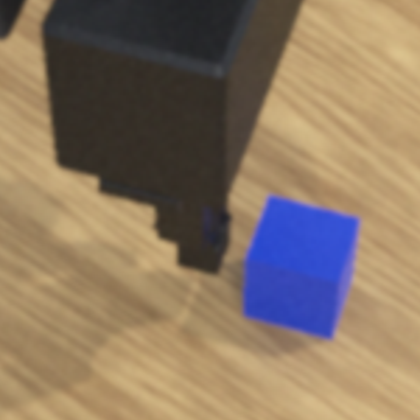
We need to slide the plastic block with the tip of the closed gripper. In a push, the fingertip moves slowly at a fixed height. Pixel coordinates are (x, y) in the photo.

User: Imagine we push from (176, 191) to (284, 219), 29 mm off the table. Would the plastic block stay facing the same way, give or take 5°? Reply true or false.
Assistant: false
